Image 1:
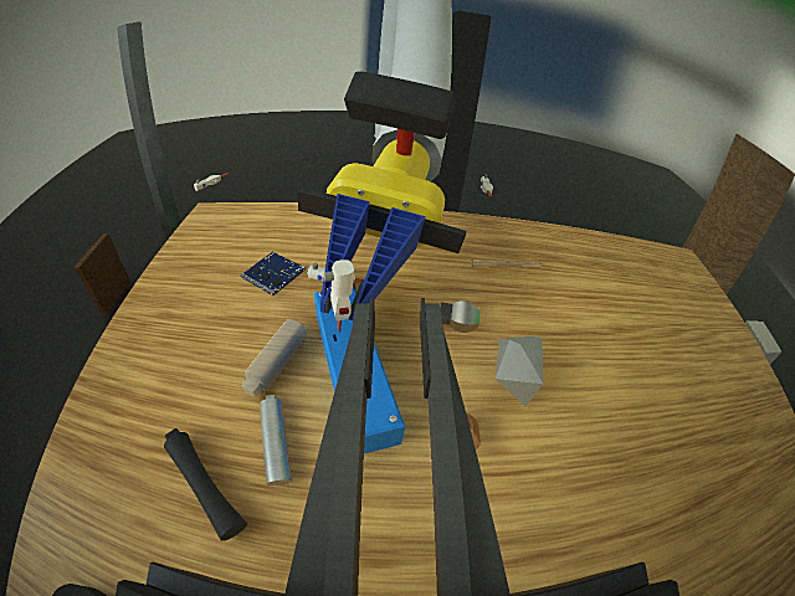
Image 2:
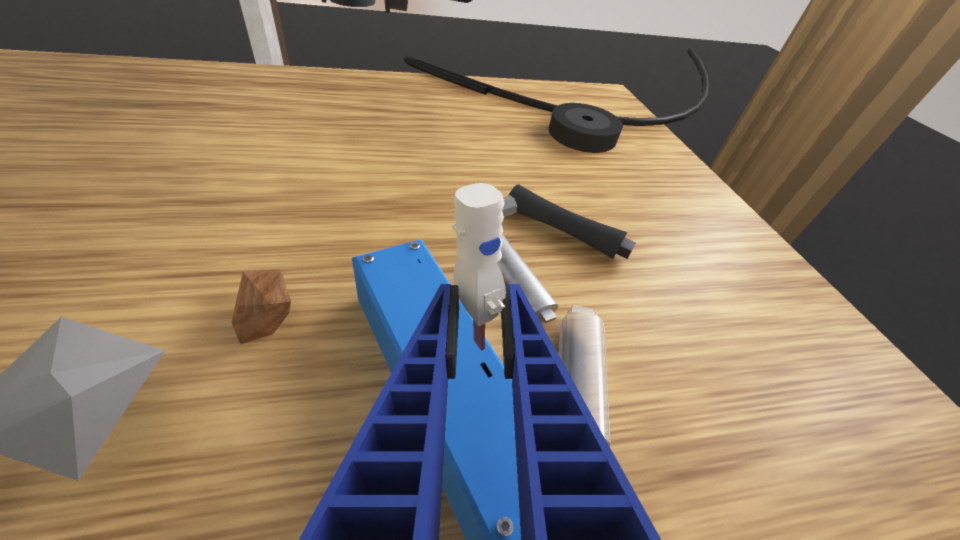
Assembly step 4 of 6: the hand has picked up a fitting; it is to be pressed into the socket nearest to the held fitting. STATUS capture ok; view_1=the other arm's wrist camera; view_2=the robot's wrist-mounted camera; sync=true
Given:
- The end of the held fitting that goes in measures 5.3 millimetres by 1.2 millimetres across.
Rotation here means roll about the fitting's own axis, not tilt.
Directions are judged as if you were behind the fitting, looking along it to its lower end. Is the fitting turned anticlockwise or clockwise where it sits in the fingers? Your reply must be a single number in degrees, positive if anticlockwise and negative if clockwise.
+31
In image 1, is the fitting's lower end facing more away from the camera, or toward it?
Away
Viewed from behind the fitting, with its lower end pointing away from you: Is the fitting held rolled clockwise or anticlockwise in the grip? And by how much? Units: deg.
31° anticlockwise
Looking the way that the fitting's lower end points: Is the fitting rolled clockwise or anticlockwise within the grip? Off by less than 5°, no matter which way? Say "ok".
Anticlockwise
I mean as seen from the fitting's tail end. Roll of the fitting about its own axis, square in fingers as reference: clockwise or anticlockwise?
Anticlockwise
